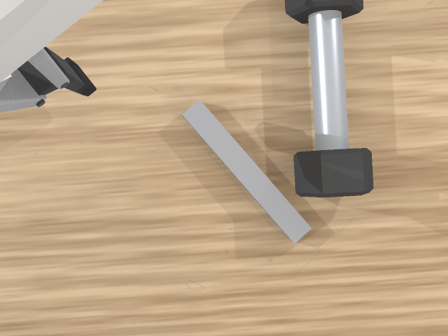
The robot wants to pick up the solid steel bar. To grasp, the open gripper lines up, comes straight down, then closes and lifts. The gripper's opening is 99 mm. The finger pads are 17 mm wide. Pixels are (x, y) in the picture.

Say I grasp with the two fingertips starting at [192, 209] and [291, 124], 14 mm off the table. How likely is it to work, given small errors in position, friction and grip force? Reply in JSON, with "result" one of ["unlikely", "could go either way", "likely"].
{"result": "could go either way"}
